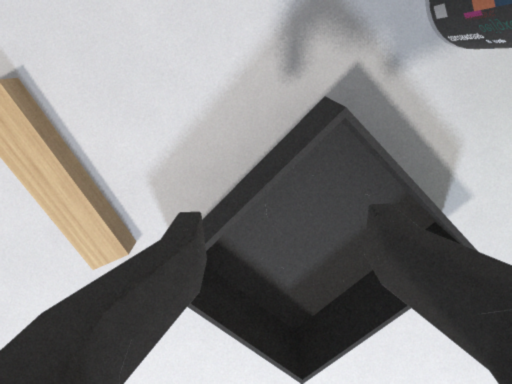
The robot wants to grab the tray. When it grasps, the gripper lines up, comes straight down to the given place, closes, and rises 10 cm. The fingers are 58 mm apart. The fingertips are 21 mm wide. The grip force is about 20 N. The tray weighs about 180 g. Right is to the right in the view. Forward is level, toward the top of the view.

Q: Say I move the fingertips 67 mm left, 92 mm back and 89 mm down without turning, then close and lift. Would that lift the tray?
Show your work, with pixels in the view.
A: Open fingertips: (135, 283) and (216, 280)
Their height above the table: 46 mm
Way in: clear.
The fingers overlap it by 9 mm from their tips.
Width at the pads: 16 mm
Once gripped, the pads press on it about 20° from head-on.
Weight: about 180 g
Center of mass: (310, 244), 104 mm horizontally from the middle of where it's gripped
The pads can hold that.
Answer: Yes.

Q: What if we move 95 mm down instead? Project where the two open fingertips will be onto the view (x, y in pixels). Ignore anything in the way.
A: (224, 159) and (315, 156)

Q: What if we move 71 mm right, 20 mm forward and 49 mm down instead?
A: (362, 146) and (483, 141)

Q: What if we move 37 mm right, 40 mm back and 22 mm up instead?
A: (309, 369) and (477, 362)

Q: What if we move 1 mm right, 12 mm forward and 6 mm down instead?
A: (206, 199) and (366, 192)

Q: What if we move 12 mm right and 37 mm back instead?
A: (238, 316) and (382, 310)

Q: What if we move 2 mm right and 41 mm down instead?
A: (220, 192) and (341, 187)

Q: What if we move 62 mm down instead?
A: (219, 177) and (327, 173)
